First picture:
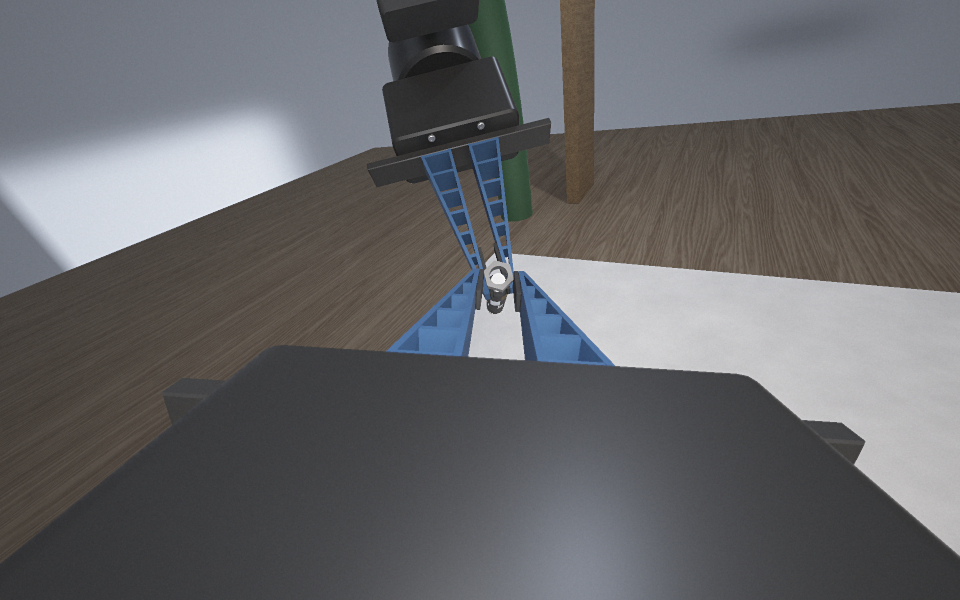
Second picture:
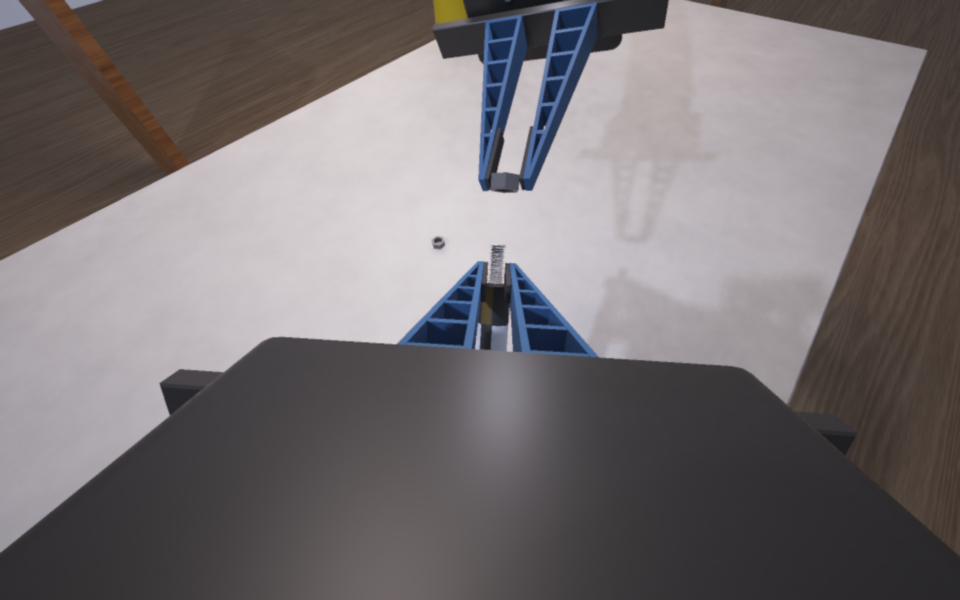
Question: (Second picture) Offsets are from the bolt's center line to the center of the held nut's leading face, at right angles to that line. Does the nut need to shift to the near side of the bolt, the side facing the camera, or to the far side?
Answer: near
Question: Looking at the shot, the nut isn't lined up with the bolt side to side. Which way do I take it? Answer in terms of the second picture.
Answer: Left
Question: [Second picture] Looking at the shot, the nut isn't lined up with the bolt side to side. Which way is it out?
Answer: Right
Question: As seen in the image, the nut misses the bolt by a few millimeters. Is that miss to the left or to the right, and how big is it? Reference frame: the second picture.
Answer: To the right, 1.4 mm
